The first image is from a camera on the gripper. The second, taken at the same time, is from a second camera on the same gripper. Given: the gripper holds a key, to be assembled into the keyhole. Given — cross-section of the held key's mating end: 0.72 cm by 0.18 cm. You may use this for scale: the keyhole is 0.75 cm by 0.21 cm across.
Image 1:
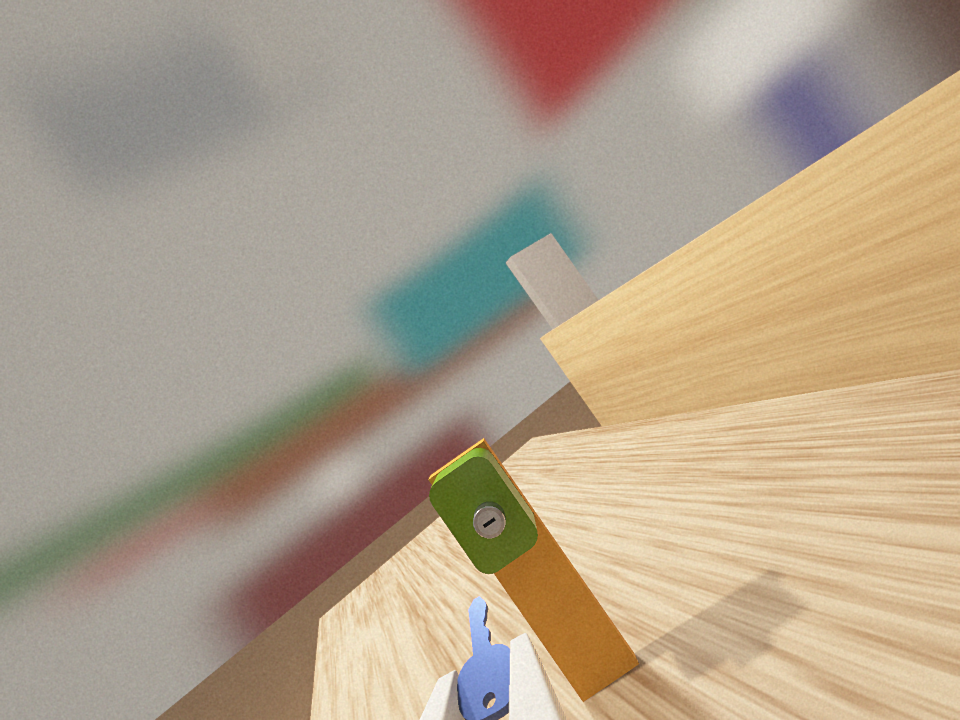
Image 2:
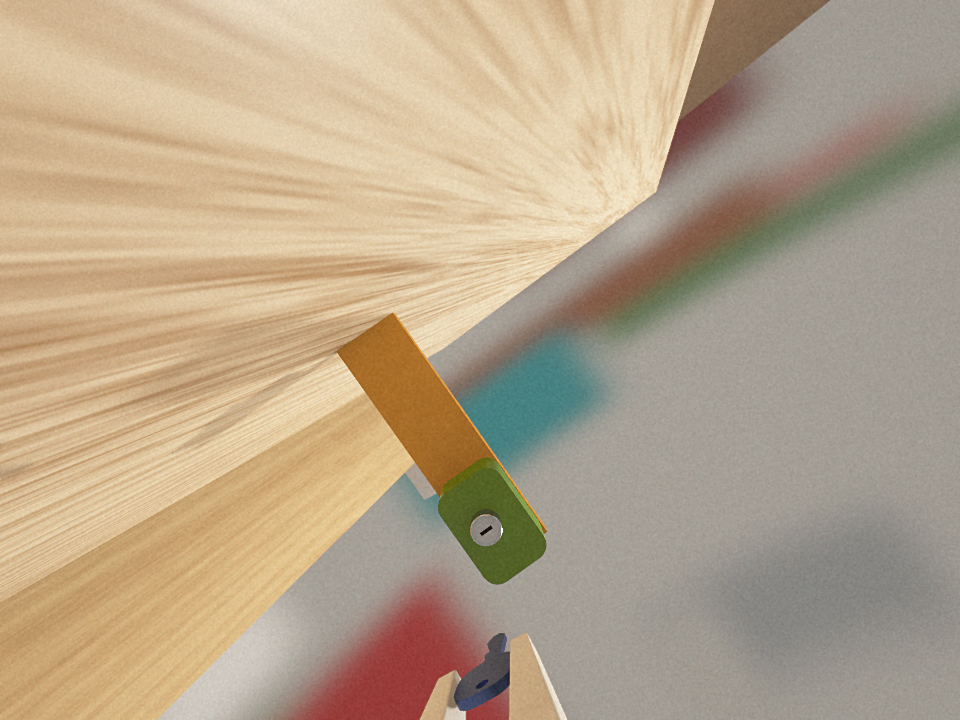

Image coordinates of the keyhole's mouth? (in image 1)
[489, 522]

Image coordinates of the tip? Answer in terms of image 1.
[477, 599]

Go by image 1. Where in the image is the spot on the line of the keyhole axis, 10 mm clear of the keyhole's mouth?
[488, 530]

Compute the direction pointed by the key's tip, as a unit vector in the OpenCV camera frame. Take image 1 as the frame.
[-0.13, -0.24, 0.96]

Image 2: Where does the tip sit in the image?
[497, 637]

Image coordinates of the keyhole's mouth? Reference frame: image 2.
[486, 530]

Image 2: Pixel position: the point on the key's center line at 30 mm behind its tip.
[486, 679]

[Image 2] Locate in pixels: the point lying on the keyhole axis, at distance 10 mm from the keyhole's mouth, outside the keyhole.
[486, 538]

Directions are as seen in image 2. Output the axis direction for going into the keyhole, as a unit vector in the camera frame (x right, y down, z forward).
[-0.02, 0.00, 1.00]

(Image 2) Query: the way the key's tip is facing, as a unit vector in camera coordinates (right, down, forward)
[0.13, 0.24, 0.96]

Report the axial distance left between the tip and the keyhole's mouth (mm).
80 mm

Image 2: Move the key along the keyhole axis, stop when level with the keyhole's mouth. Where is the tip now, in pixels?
[491, 538]

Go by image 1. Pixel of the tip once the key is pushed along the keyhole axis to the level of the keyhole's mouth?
[484, 515]

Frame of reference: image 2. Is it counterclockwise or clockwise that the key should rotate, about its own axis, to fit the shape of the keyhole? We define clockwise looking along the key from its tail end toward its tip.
Counterclockwise

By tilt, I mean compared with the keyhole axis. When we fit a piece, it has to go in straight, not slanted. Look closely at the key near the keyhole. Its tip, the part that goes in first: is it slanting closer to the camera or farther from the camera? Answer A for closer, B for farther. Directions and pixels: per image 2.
B

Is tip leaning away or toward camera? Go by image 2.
away

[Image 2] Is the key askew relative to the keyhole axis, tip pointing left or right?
Right

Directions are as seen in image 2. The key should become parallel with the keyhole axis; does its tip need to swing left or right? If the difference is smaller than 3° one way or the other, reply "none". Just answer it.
Left

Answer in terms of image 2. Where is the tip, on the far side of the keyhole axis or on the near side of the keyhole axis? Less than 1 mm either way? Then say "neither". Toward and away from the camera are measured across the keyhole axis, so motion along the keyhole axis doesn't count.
Far side

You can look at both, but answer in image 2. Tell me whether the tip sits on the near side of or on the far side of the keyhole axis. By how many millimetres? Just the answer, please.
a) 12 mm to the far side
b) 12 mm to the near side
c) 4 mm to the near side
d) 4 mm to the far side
d

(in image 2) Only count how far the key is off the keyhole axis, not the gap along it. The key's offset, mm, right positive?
2 mm
